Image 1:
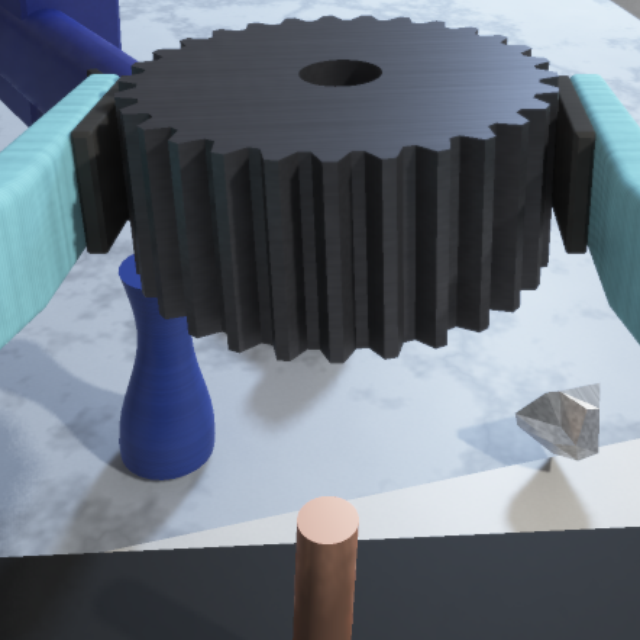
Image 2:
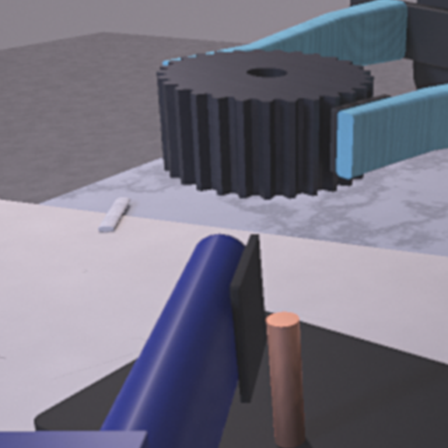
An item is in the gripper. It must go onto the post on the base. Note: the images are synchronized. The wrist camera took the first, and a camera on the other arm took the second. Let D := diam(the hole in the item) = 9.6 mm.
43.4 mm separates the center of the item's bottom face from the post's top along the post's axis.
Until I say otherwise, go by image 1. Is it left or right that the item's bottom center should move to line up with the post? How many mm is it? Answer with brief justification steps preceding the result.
Bottom at x=345, y=239, post at x=328, y=519
Gap along the axis ≈ 43.4 mm
Pushed straight on, it lands at x=331, y=511
Its miss has a component of 3.1 px right
Scale that way ≈ 7.2 px/mm
Offset = 3.1 / 7.2 = 0.4 mm
Answer: Left, 0.4 mm
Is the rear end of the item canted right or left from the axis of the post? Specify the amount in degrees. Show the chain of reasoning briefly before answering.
Bottom at x=345, y=239
20 mm back along its center line: x=340, y=85
If it were straight, that would be at x=353, y=86
The difference has a component of 12.7 px left
At about 8.74 px/mm, that's 12.7 / 8.74 = 1.5 mm
Its rear end leans asin(1.5 / 20) = 4° that way, so its bottom points right
Answer: Left, 4 degrees
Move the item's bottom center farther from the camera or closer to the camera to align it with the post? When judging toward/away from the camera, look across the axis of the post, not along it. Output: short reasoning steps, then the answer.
Image 1: bottom at x=345, y=239, post at x=328, y=519
Image 2: bottom at x=268, y=161, post at x=283, y=319
Let g be the gap along the axis, d the offset away from image 1's camera, and s the offset to the right in image 1
s ≈ 0.4 mm
In image 1 it looks 31.4 mm out along the axis: 0.7 g + 0.71 d = 31.4
In image 2 it looks 38.3 mm out along the axis: 0.89 g - 0.33 d + 0.31 s = 38.3
Solving: g = 43.4 mm, d = 1.4 mm
Answer: Closer
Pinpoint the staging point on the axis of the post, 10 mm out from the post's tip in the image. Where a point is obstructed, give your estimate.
x=330, y=462
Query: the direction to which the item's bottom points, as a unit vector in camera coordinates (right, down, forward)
[0.00, 0.93, 0.37]
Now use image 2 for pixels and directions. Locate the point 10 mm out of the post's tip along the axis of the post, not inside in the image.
x=281, y=284
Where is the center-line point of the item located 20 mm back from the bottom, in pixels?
x=267, y=79
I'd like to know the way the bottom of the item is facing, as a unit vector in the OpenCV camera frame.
[-0.05, 0.89, 0.46]
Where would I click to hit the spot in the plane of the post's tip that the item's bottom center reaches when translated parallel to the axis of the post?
x=278, y=320
